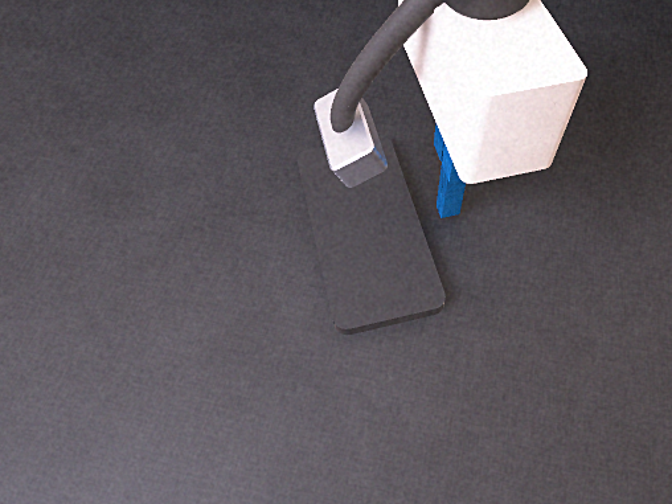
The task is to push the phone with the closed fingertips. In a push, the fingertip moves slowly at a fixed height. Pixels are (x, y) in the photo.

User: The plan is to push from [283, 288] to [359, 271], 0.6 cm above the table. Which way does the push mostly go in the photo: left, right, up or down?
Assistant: right

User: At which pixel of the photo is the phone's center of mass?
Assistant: [365, 225]

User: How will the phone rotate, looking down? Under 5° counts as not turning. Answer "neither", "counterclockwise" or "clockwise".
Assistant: counterclockwise
